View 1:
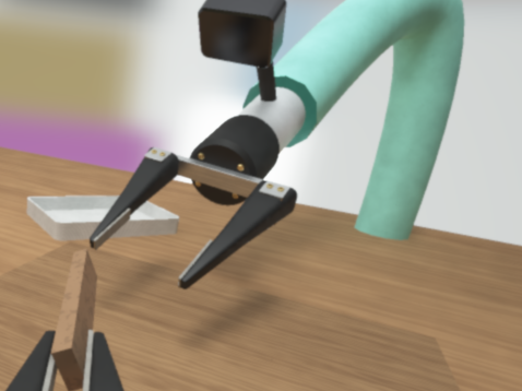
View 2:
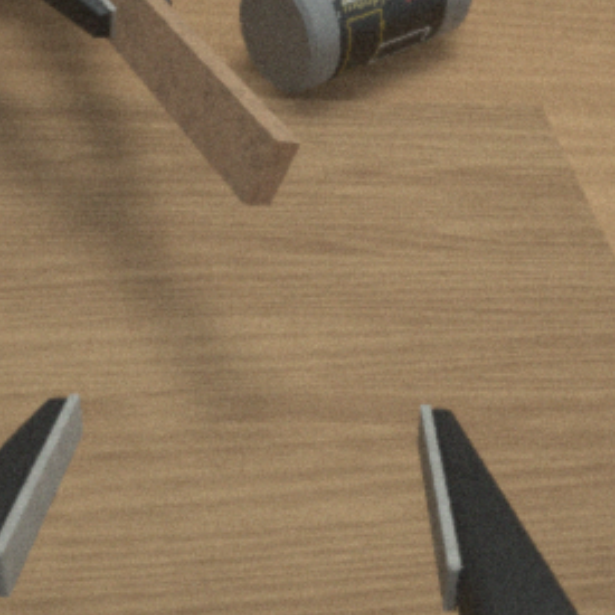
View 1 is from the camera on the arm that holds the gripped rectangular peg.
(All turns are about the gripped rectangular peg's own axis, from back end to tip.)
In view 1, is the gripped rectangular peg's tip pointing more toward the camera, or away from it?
Away
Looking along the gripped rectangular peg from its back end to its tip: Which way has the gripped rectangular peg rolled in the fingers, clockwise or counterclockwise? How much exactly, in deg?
Counterclockwise, 20°
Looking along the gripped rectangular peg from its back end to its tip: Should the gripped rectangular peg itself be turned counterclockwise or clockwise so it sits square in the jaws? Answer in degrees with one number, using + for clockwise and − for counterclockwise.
20
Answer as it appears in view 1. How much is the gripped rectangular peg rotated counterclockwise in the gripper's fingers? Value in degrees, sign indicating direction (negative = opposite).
20
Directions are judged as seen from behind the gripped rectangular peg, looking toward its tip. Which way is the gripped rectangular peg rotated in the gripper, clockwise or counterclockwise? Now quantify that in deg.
Counterclockwise, 20°
